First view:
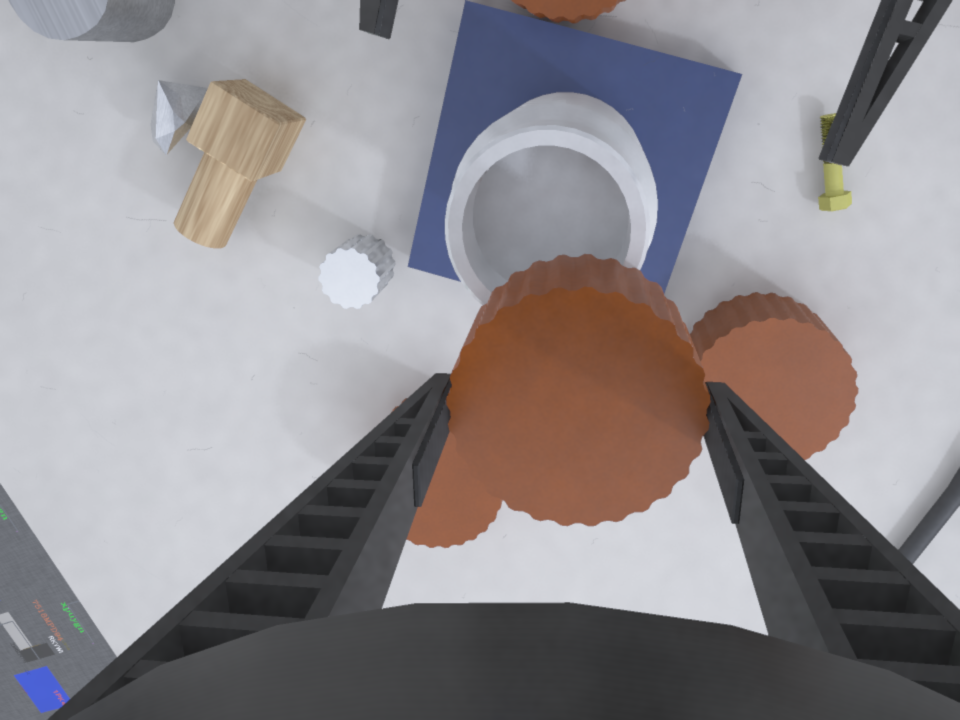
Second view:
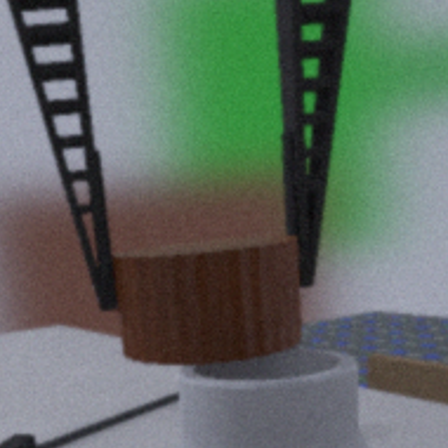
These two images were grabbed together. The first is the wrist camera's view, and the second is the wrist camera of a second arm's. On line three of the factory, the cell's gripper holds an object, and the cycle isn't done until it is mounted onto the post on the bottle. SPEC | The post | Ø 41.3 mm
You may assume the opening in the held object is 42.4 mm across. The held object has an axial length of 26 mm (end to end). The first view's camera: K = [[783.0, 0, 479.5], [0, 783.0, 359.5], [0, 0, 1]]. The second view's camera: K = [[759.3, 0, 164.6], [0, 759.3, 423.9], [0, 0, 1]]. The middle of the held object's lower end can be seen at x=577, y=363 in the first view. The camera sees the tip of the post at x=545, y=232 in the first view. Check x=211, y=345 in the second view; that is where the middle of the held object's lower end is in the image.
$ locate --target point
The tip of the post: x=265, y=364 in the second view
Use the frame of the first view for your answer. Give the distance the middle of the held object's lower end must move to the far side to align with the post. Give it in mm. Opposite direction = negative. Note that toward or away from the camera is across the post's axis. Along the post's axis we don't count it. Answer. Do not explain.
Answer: -26.4
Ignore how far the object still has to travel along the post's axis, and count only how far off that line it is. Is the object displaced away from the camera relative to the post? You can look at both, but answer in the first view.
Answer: Yes
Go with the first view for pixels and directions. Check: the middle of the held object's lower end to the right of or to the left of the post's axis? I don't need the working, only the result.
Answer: right
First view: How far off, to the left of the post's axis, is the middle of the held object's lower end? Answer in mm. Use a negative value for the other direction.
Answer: -10.8
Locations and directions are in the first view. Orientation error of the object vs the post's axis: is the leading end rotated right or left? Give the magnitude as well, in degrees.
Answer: left, 1°
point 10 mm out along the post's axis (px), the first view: x=541, y=243
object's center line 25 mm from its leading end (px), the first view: x=575, y=411
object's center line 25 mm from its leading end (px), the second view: x=203, y=249
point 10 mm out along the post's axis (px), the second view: x=263, y=321
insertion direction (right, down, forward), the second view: [0.08, 0.96, 0.26]
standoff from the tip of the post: 1.0 mm
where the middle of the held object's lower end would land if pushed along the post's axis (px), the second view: x=212, y=348
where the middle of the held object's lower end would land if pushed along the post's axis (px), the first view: x=577, y=362
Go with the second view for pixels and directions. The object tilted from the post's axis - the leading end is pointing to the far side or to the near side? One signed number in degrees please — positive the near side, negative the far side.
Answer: -1
